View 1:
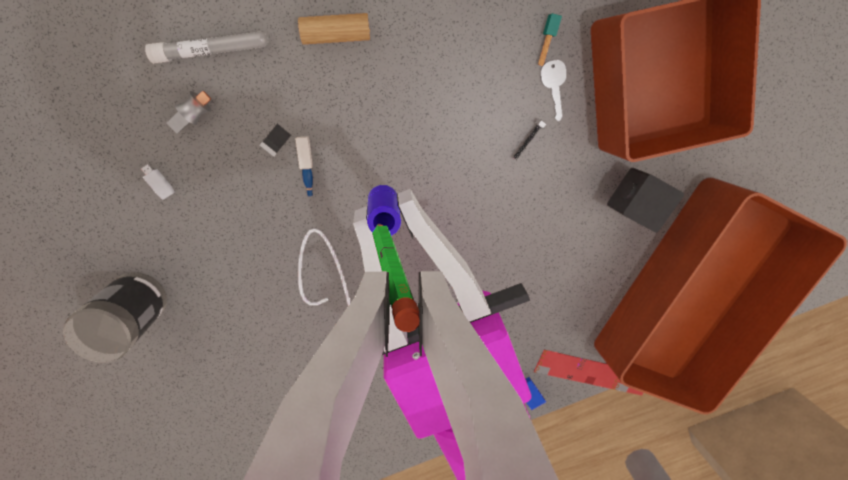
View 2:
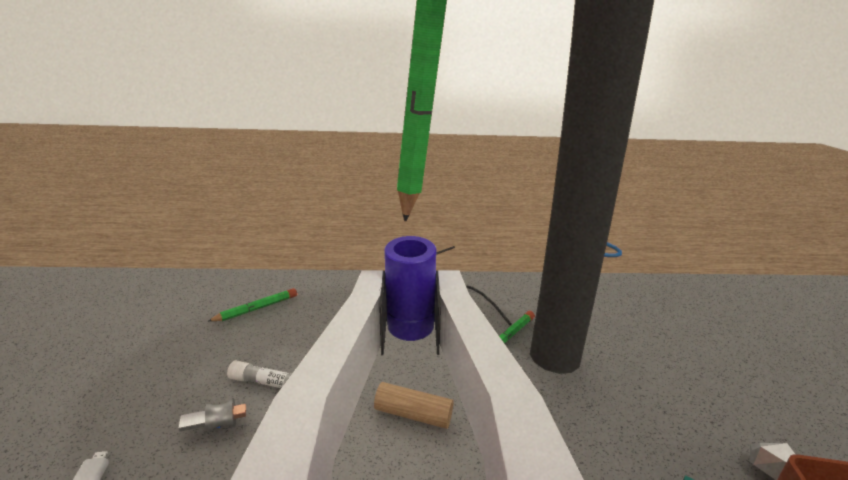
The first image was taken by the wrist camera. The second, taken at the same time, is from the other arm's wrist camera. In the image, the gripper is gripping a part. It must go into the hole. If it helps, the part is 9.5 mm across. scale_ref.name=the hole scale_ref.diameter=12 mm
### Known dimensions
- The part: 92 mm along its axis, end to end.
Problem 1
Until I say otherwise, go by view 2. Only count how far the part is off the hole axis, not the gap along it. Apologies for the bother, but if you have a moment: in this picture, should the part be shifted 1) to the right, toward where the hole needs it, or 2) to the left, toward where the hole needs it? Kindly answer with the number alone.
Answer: 1

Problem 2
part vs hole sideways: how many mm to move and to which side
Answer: 1.7 mm, right

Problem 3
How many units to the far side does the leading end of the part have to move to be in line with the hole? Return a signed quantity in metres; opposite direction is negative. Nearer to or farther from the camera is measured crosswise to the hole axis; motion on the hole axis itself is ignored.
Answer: -0.0035

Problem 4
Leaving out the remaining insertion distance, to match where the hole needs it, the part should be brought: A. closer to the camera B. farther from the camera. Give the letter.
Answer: A

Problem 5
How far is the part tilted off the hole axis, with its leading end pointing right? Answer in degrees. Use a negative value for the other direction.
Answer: -7

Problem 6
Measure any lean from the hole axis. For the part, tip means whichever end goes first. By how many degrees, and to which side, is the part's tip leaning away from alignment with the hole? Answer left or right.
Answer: 7 degrees, left

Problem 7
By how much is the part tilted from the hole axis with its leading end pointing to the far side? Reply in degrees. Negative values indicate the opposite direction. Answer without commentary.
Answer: 0
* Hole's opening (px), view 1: (384, 222)
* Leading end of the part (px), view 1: (378, 224)
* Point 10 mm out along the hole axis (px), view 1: (384, 229)
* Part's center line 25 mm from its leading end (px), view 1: (384, 243)
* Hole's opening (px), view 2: (410, 248)
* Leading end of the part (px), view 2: (405, 220)
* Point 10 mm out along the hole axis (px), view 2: (410, 223)
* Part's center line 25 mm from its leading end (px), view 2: (413, 152)
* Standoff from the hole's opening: 0.0092 m
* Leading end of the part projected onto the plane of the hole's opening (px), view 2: (405, 243)
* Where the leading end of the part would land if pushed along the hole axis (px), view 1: (378, 217)

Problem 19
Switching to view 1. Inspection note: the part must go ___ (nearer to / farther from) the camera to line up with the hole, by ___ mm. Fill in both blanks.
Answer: Farther from, 2.6 mm
